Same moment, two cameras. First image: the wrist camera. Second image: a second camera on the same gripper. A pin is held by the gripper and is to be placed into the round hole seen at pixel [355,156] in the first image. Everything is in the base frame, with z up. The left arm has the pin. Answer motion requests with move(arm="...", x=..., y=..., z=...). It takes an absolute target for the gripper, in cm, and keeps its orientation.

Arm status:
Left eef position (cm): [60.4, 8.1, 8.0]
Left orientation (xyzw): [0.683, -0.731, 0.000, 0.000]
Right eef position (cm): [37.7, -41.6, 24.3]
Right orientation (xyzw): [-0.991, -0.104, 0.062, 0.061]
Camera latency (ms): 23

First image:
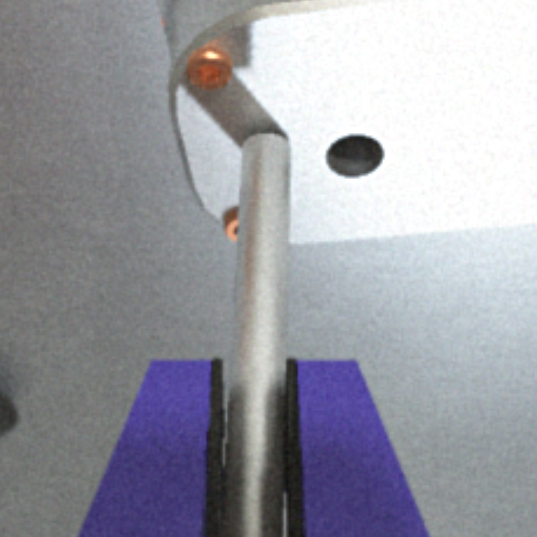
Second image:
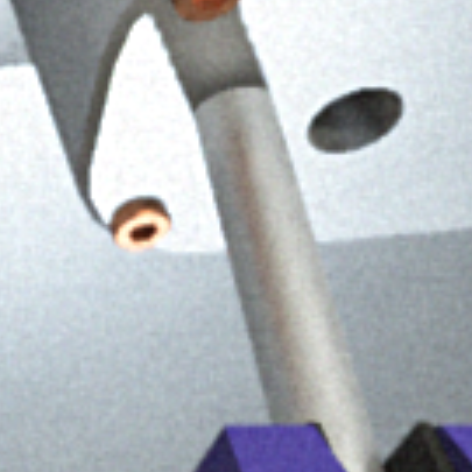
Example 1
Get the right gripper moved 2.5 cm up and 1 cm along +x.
move(arm="right", x=38.7, y=-41.6, z=26.8)

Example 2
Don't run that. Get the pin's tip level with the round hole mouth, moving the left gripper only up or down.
move(arm="left", x=60.4, y=8.1, z=7.9)
